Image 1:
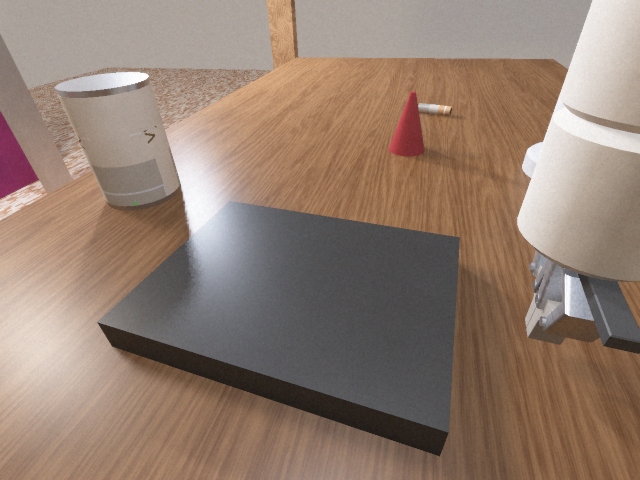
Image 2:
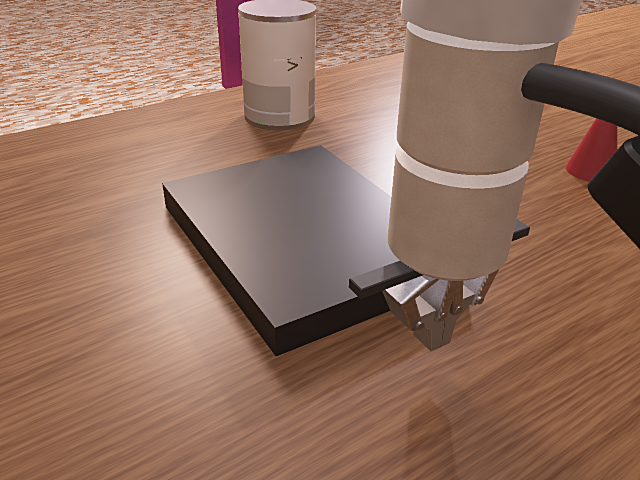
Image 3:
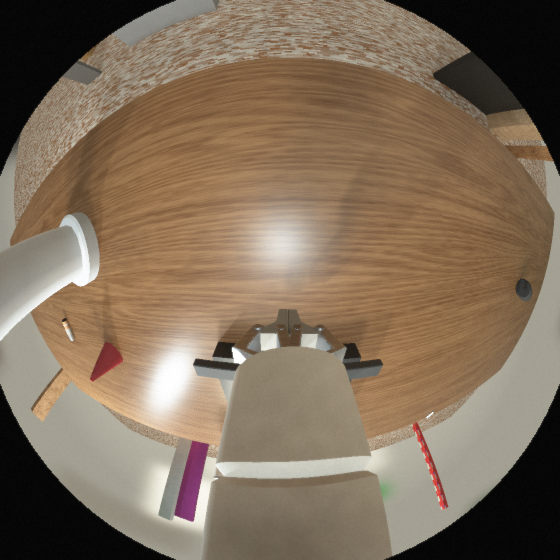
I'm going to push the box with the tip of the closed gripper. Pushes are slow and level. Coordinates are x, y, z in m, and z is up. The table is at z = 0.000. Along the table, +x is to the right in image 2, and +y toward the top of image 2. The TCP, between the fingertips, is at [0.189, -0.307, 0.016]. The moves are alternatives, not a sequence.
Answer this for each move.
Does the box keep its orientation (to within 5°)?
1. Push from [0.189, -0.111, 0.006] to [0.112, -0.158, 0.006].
No
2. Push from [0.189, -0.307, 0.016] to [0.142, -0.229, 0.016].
Yes
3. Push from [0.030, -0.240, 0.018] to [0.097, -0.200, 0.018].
Yes
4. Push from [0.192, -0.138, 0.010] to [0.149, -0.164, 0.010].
Yes
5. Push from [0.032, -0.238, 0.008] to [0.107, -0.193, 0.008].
Yes
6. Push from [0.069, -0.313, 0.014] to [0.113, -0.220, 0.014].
No
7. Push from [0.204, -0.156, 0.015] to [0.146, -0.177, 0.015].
Yes
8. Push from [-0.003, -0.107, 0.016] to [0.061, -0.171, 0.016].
No
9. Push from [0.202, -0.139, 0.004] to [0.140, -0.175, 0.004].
Yes
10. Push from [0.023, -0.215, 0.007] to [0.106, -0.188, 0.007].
Yes
